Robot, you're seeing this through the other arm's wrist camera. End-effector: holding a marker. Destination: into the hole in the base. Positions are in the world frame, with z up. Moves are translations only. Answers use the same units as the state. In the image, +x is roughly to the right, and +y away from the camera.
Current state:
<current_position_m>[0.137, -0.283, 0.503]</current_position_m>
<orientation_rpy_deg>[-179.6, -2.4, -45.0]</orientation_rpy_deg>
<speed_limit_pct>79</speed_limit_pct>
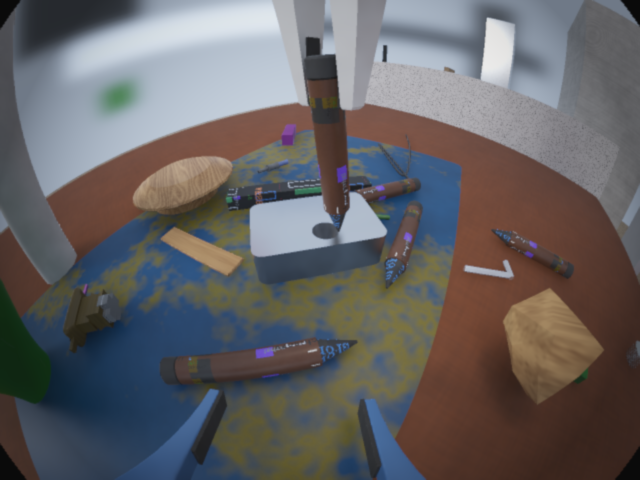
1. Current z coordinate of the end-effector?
0.503
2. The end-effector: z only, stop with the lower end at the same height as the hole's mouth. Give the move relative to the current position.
[0.000, 0.000, 0.000]
